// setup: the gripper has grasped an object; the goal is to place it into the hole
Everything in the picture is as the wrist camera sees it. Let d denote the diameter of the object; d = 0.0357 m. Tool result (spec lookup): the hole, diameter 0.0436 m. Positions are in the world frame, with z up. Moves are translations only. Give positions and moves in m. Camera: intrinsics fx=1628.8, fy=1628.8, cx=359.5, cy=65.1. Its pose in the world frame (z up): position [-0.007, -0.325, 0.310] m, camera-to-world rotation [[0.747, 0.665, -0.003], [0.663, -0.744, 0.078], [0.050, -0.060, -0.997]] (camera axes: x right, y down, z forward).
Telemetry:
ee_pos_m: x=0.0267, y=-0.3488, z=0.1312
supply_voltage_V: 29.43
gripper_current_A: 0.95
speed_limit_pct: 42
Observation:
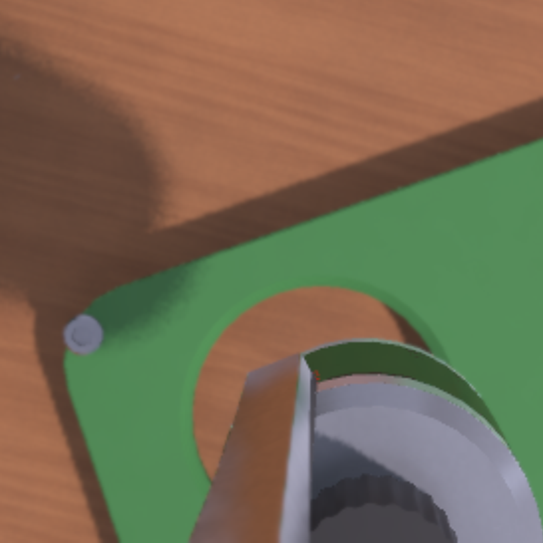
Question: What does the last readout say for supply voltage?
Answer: 29.43 V
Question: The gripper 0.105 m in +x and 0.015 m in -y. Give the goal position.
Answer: x=0.1317, y=-0.3638, z=0.1312
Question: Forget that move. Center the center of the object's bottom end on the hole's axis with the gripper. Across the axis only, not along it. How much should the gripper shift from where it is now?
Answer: x=-0.0003, y=-0.0049, z=0.0000
